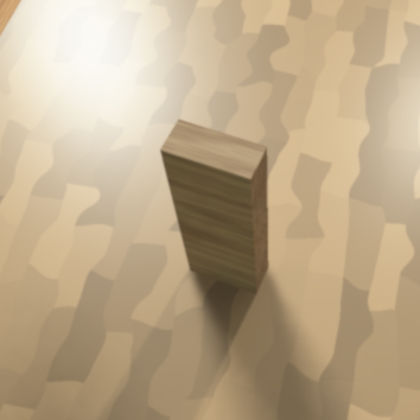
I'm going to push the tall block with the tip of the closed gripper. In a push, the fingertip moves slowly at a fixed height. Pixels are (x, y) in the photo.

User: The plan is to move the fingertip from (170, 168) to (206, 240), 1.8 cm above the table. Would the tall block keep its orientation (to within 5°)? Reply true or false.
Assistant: false

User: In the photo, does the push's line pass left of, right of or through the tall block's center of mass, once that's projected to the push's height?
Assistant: Left of it

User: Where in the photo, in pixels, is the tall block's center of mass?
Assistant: (222, 217)
